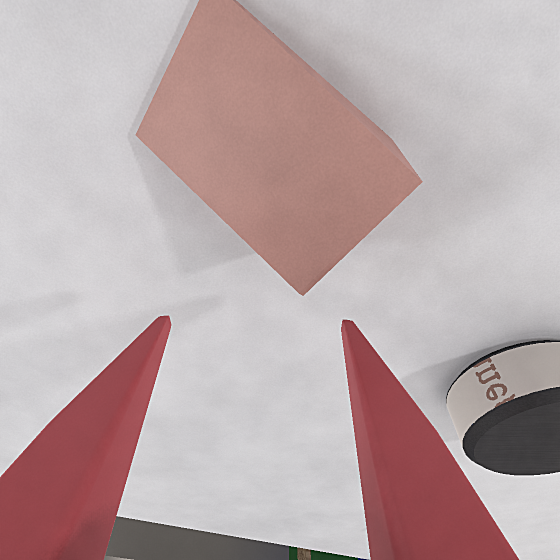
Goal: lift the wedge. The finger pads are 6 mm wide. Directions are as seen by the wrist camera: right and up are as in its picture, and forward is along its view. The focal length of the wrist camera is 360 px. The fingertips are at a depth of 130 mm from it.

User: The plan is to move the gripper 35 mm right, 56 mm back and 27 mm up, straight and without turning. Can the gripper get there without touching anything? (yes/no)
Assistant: yes

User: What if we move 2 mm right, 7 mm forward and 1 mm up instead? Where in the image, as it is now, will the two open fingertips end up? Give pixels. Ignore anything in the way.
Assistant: (180, 316) and (343, 320)
